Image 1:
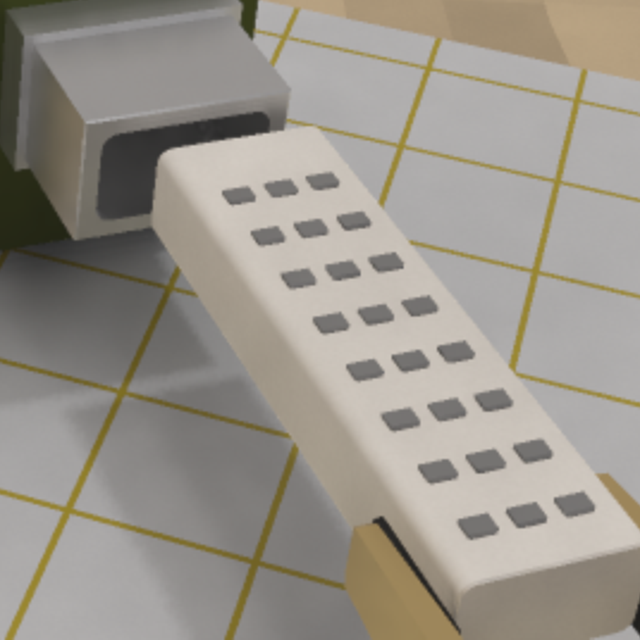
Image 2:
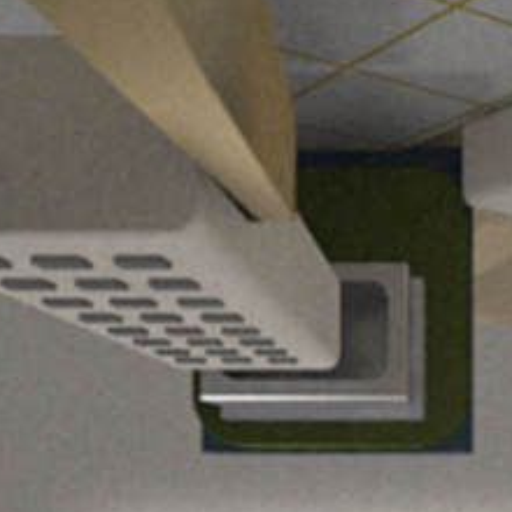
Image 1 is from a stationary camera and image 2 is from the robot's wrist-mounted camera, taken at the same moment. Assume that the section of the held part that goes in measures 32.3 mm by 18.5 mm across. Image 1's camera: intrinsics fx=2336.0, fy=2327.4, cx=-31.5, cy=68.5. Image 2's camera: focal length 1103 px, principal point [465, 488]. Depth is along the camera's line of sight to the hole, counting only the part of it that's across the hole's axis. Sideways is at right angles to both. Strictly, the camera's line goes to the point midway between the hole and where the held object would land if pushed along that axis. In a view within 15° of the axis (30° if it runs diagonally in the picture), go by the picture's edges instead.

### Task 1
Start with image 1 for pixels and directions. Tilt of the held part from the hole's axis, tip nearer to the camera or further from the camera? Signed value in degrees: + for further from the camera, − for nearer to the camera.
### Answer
0
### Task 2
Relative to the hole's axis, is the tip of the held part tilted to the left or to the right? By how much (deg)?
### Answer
0°
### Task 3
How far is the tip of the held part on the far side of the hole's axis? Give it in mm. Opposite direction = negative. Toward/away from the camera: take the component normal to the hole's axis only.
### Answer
5.8
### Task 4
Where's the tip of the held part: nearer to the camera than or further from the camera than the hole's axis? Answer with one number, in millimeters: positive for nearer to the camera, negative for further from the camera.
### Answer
-5.8
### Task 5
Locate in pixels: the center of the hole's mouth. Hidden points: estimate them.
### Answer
[183, 166]
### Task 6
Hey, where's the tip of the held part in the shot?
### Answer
[235, 177]
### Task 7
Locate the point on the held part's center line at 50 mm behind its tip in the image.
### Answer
[359, 348]
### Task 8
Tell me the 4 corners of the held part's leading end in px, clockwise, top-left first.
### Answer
[159, 151], [319, 124], [307, 202], [151, 230]
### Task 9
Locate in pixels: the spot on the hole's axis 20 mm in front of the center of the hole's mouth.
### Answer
[227, 230]
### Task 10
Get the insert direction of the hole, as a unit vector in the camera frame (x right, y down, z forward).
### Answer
[-0.32, -0.53, 0.78]
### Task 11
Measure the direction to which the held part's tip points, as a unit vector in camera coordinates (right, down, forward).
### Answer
[-0.32, -0.53, 0.78]
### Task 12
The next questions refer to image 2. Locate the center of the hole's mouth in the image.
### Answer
[303, 330]
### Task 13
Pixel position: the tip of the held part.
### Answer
[255, 320]
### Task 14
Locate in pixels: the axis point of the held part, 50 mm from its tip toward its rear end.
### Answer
[189, 268]
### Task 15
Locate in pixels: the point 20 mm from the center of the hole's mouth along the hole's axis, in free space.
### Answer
[287, 314]
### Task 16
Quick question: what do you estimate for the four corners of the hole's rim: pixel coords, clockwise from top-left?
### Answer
[218, 280], [388, 280], [388, 380], [218, 380]
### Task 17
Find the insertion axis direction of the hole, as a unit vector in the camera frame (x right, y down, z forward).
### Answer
[0.00, 0.00, 1.00]
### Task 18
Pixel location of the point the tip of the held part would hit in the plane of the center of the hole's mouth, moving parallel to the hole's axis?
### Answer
[259, 324]
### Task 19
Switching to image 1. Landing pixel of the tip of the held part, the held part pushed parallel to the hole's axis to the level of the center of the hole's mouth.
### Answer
[225, 164]
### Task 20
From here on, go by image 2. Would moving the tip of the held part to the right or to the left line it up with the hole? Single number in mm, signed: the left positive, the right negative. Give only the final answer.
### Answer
-8.6
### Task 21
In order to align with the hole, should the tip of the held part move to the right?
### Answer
yes
